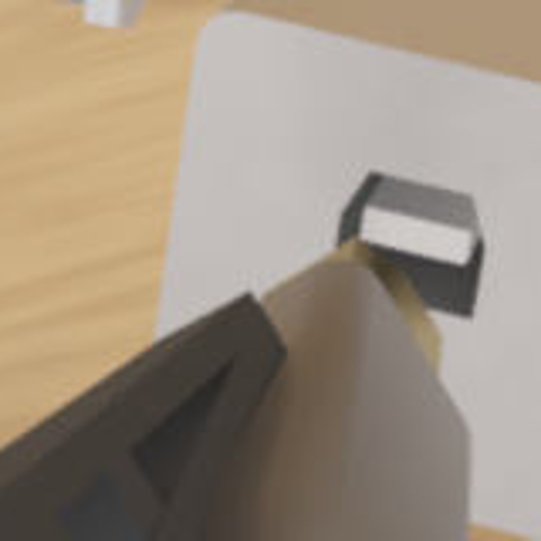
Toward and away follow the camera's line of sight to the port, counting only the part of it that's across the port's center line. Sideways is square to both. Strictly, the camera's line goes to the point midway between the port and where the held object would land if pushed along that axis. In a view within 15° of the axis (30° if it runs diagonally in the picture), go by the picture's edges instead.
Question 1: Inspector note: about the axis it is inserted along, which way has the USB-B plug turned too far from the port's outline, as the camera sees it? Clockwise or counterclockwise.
counterclockwise

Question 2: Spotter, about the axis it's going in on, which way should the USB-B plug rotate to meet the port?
Clockwise

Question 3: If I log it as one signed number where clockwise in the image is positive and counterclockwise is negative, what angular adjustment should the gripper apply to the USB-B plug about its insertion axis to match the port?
41°

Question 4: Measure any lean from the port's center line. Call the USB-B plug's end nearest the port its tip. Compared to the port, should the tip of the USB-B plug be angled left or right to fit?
Right.

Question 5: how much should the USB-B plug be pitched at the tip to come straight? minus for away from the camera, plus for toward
+19°

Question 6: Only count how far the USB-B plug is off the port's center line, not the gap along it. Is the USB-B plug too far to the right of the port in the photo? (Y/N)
N
